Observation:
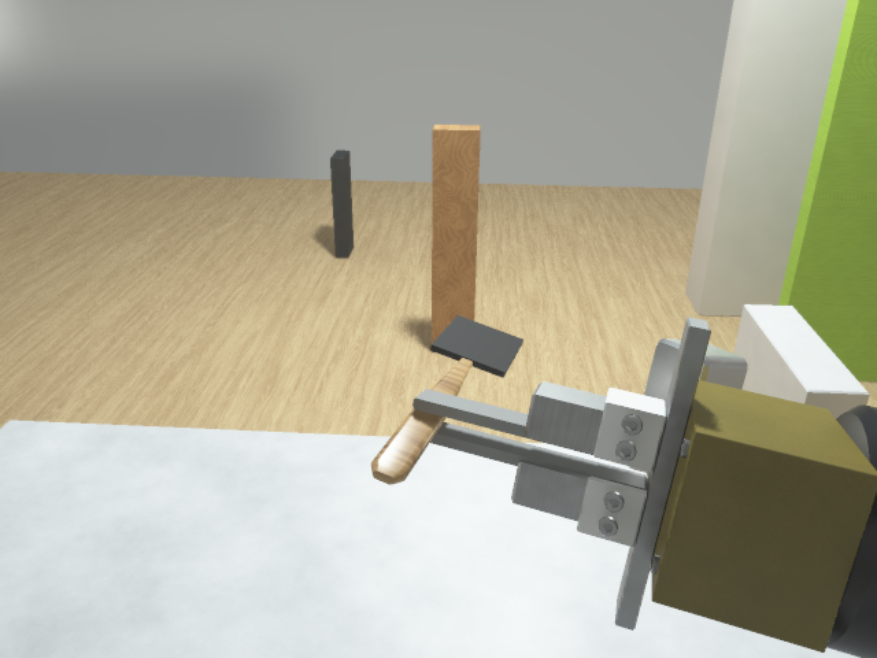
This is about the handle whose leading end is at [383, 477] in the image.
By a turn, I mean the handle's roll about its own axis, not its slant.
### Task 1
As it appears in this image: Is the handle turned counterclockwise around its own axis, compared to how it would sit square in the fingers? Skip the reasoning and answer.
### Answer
No
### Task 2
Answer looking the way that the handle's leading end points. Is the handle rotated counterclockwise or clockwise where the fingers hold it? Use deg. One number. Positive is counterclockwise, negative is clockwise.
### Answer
8.2
